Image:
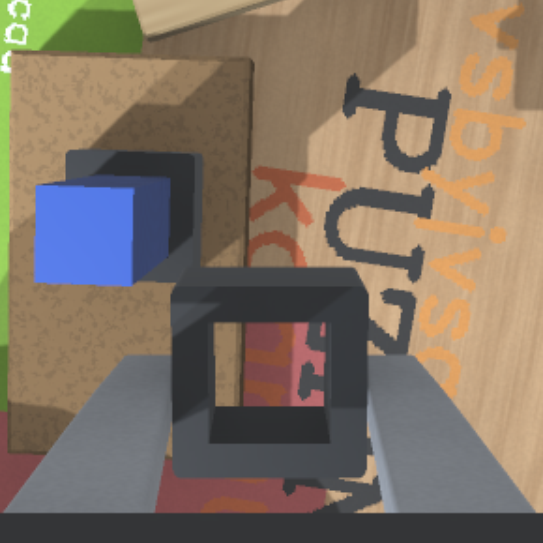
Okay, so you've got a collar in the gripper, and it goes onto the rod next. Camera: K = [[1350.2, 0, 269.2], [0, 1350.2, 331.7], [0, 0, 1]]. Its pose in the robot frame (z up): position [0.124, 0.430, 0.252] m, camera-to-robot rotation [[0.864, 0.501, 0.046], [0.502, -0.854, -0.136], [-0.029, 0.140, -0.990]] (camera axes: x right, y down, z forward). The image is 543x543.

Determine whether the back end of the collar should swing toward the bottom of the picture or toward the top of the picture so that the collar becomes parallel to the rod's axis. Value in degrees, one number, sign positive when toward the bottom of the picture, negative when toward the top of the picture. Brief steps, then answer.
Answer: Leading end at [269, 353]
10 mm back along its center line: [269, 368]
If it were straight, that would be at [267, 366]
The difference has a component of 2.5 px toward the bottom of the picture
At about 8.44 px/mm, that's 2.5 / 8.44 = 0.3 mm
Its back end leans asin(0.3 / 10) = 2° that way, so its leading end points toward the top of the picture
=> -2

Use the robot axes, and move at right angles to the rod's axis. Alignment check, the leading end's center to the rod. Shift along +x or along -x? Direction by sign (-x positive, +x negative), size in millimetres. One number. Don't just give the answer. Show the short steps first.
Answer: Move right ≈ -25.4 mm, along [0.86, 0.50, 0.00]
Move toward the bottom of the picture ≈ -13.5 mm, along [0.50, -0.86, 0.00]
x: -25.4 × 0.86 + -13.5 × 0.5 = -28.6 mm
=> 28.6

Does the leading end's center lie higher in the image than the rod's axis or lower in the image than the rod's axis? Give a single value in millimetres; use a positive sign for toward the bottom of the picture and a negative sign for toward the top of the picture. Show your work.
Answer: Leading end at [269, 353], rod at [83, 235]
Gap along the axis ≈ 15.0 mm
Pushed straight on, it lands at [272, 335]
Its miss has a component of 99.4 px toward the bottom of the picture
Scale that way ≈ 7.38 px/mm
Offset = 99.4 / 7.38 = 13.5 mm
=> 13.5

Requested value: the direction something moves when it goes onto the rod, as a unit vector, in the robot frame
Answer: [0.00, 0.00, -1.00]

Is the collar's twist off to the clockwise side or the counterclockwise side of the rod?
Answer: counterclockwise

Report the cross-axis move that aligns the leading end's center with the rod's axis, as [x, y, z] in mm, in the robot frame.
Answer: [-28.7, -1.1, 0.0]
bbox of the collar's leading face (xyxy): [181, 266, 358, 438]
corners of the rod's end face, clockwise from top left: [35, 185], [133, 188], [131, 286], [34, 282]
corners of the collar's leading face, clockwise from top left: [181, 266], [358, 266], [356, 438], [183, 438]
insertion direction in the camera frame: [0.03, -0.14, 0.99]
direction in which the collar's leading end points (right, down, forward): [0.00, -0.17, 0.99]
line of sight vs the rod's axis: 10 degrees
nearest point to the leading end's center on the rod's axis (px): [63, 244]
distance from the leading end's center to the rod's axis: 28.8 mm
